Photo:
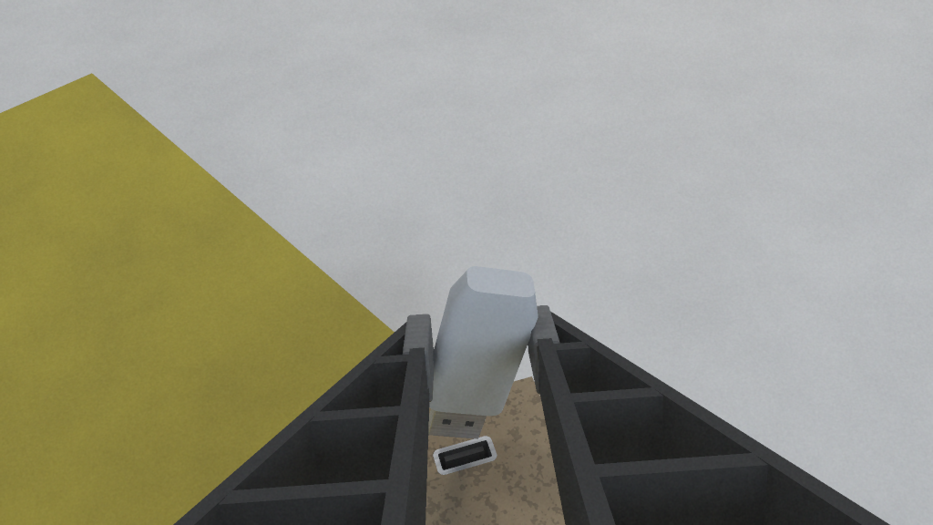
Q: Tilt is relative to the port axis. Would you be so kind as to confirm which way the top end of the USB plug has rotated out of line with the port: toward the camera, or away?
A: Away
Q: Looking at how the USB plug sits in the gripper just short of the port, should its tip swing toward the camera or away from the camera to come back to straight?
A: Its tip should swing 3° away from the camera.
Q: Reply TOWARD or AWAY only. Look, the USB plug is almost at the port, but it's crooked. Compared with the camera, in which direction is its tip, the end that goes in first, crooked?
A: TOWARD
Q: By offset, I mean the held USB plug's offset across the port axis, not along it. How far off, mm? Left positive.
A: 2.1 mm
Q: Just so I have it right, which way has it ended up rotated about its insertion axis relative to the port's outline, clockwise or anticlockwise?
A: Clockwise
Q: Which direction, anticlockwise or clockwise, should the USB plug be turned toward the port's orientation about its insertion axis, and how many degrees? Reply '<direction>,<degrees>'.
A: anticlockwise,13
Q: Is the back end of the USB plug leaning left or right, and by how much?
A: Right, 16°
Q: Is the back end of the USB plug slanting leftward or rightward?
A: It slants rightward.
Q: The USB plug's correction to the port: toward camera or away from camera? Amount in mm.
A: Toward camera, 3.2 mm.
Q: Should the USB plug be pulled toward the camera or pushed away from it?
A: pulled
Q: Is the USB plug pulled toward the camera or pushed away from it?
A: pushed
